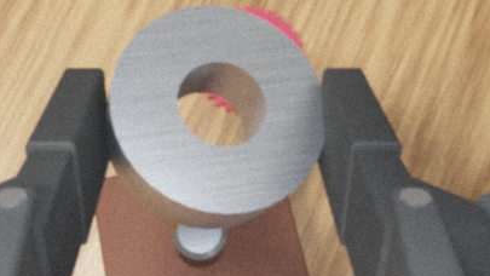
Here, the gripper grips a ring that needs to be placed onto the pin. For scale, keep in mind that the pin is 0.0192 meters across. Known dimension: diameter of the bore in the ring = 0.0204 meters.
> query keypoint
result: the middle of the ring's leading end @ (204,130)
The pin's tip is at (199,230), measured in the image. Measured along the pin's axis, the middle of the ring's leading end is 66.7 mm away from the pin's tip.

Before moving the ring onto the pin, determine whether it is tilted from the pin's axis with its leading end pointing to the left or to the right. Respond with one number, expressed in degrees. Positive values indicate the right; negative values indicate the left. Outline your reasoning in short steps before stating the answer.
Leading end at (204,130)
10 mm back along its center line: (213,116)
If it were straight, that would be at (204,116)
The difference has a component of 9.2 px to the right
At about 4.25 px/mm, that's 9.2 / 4.25 = 2.2 mm
Its rear end leans asin(2.2 / 10) = 13° that way, so its leading end points to the left
Final answer: -13
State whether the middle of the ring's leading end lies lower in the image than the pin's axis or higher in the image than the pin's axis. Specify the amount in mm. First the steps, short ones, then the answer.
Leading end at (204,130), pin at (199,230)
Gap along the axis ≈ 66.7 mm
Pushed straight on, it lands at (205,192)
Its miss has a component of 38.4 px toward the top of the picture
Scale that way ≈ 2.83 px/mm
Offset = 38.4 / 2.83 = 13.6 mm
Final answer: 13.6 mm higher
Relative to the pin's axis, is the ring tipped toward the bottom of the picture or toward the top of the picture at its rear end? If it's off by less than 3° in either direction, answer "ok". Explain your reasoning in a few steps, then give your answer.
Leading end at (204,130)
10 mm back along its center line: (213,116)
If it were straight, that would be at (204,116)
The difference has a component of 0.4 px toward the top of the picture
At about 3.99 px/mm, that's 0.4 / 3.99 = 0.1 mm
Its rear end leans asin(0.1 / 10) = 1° that way, so its leading end points toward the bottom of the picture
Final answer: ok
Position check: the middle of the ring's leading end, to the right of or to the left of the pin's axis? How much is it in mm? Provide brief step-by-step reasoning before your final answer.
Leading end at (204,130), pin at (199,230)
Gap along the axis ≈ 66.7 mm
Pushed straight on, it lands at (205,192)
Its miss has a component of 5.9 px to the right
Scale that way ≈ 2.87 px/mm
Offset = 5.9 / 2.87 = 2.1 mm
Final answer: 2.1 mm right
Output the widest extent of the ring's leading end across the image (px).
198
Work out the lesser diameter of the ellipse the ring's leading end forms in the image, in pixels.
182
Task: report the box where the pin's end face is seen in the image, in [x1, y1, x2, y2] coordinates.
[177, 209, 221, 252]
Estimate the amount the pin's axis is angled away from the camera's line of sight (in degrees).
10
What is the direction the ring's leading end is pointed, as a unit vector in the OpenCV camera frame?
[-0.23, 0.33, 0.92]
